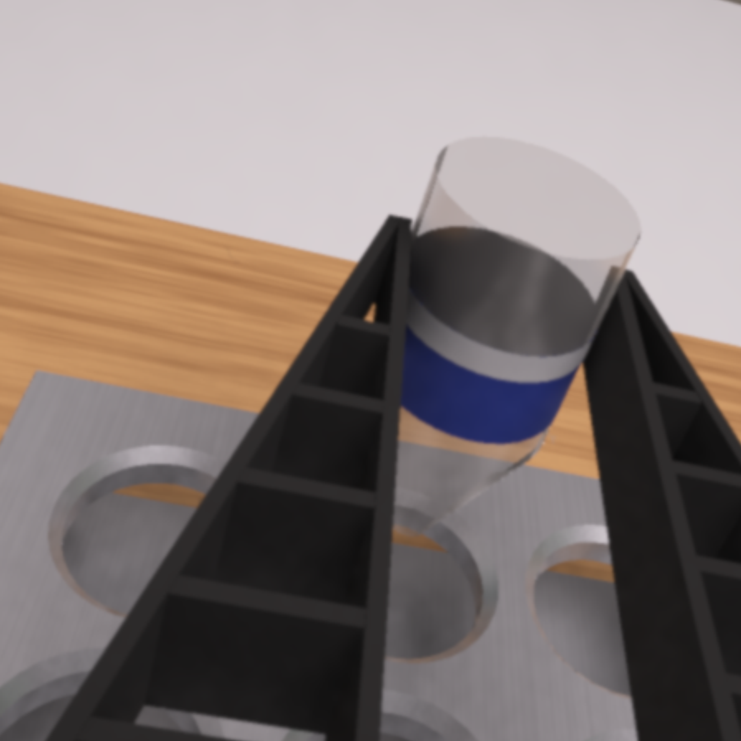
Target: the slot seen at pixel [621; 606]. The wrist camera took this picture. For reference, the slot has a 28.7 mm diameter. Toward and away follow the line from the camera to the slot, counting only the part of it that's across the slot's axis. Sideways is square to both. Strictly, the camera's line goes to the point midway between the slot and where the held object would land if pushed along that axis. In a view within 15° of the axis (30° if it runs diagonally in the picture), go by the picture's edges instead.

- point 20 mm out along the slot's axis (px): x=665, y=524
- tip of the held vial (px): x=407, y=517
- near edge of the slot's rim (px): x=599, y=675
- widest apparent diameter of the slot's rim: 187 px
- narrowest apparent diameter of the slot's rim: 130 px
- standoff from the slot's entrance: 1.1 cm
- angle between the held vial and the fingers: 91 degrees
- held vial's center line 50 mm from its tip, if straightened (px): x=502, y=257
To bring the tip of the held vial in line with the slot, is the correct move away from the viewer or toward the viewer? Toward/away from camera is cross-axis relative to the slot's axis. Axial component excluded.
away
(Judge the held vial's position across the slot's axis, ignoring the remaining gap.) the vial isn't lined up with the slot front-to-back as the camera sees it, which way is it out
forward, toward the camera
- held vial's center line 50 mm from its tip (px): x=513, y=256
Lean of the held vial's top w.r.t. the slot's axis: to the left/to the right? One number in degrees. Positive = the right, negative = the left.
1
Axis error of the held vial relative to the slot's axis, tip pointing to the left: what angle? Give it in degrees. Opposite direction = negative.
1
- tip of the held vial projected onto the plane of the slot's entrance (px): x=390, y=565
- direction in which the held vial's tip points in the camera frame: [-0.30, 0.84, 0.46]
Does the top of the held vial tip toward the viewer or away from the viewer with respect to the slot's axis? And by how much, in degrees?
away, 2 degrees
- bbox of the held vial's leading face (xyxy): [385, 500, 428, 535]
